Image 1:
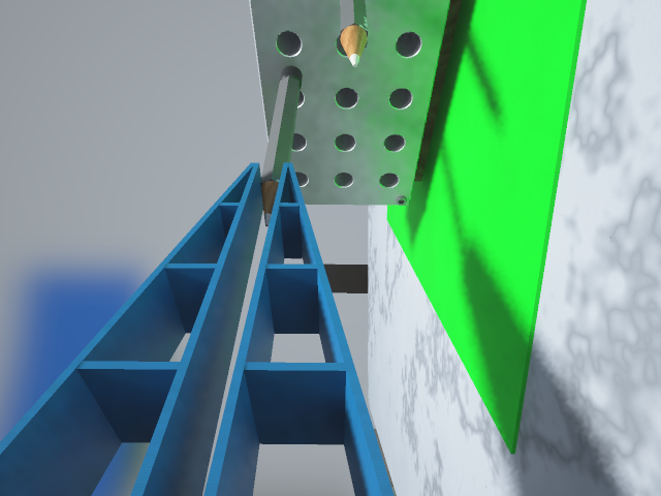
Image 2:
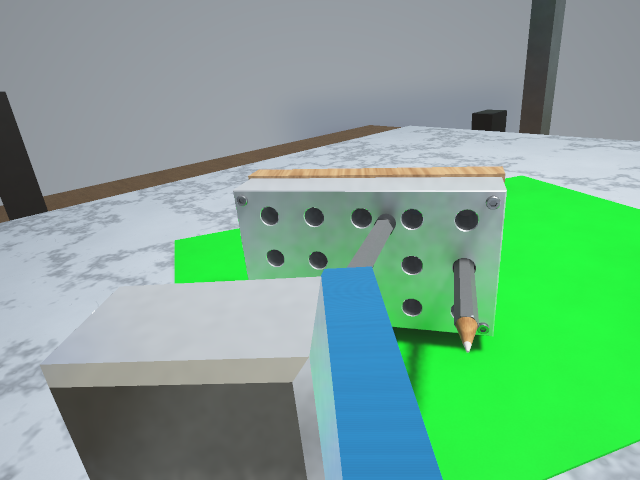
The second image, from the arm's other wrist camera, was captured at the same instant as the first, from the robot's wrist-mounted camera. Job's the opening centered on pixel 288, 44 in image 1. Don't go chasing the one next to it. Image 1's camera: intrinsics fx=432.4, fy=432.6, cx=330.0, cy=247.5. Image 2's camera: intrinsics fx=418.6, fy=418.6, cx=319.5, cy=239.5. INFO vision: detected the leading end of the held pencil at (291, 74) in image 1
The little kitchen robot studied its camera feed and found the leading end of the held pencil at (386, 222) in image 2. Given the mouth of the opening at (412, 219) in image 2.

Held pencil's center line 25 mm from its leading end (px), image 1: (286, 108)
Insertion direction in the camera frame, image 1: [0.01, -0.77, 0.63]
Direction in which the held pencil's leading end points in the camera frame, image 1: [0.04, -0.81, 0.59]
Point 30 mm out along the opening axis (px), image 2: (405, 243)
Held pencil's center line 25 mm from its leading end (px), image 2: (375, 240)
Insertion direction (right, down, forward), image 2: [0.28, -0.40, 0.87]
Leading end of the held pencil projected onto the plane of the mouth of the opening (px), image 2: (387, 220)
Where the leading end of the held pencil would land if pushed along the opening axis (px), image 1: (292, 71)
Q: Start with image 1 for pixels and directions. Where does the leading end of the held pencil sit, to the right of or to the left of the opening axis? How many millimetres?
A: Right, 3.2 mm
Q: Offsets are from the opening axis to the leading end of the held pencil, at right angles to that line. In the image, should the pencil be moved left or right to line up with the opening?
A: Left
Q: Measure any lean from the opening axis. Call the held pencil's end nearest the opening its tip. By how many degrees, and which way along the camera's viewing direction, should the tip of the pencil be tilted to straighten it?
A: 3.4° away from the camera
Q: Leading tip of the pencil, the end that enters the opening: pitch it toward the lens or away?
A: Away
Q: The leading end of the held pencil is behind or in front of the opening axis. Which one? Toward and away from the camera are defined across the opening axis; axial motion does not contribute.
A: Behind
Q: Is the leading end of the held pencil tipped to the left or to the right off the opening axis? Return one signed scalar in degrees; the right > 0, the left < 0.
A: 0.9
